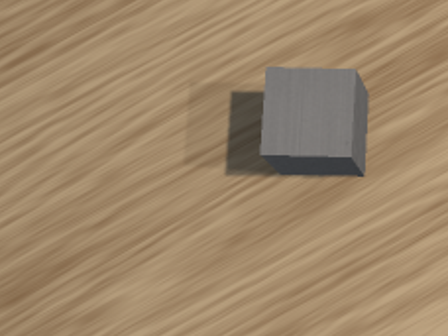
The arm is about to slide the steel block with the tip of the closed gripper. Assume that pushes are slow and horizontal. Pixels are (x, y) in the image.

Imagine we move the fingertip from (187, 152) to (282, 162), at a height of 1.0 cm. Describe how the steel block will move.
It slides, and turns counterclockwise by about 45° (seen from above).
